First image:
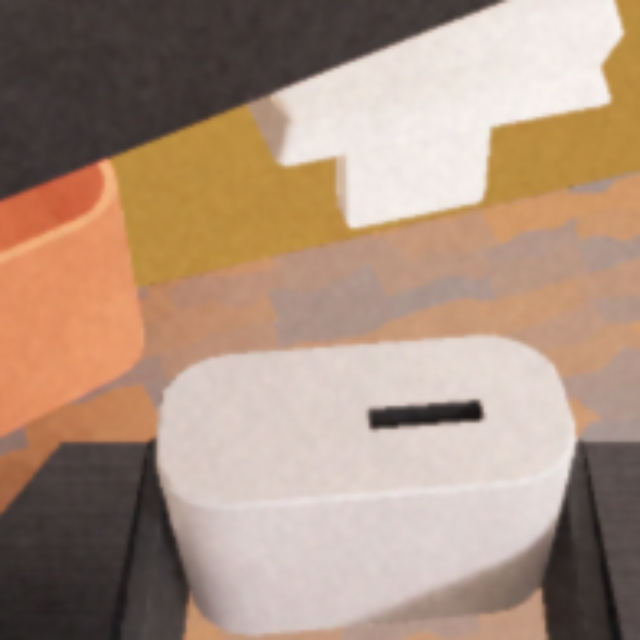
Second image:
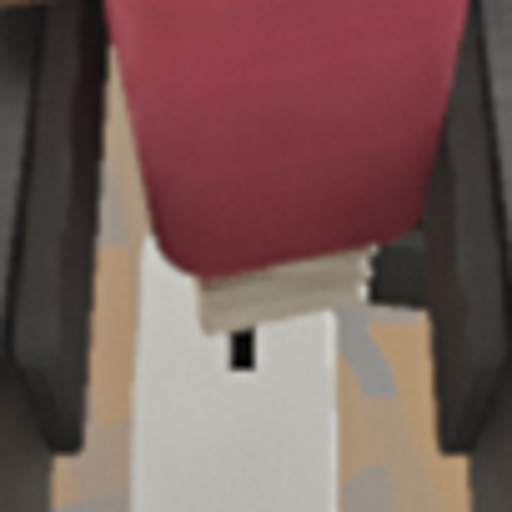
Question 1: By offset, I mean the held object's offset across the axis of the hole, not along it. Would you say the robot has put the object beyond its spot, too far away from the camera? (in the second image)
No

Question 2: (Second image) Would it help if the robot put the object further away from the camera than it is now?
Yes

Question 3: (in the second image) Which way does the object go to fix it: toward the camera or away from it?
Away from the camera, 2 mm.

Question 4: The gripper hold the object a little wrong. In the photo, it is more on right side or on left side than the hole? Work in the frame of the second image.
Right side

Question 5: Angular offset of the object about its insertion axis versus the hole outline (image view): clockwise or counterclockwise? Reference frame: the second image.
counterclockwise
